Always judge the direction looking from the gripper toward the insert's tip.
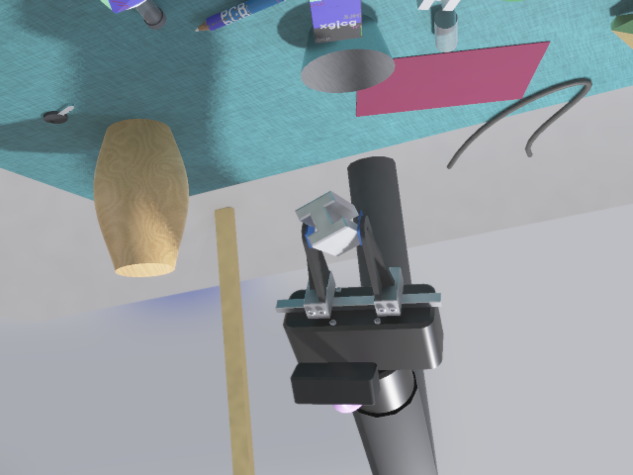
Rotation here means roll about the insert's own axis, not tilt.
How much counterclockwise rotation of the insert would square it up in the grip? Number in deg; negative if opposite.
24
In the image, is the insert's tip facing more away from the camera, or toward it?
Toward
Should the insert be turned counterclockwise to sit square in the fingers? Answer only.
Yes
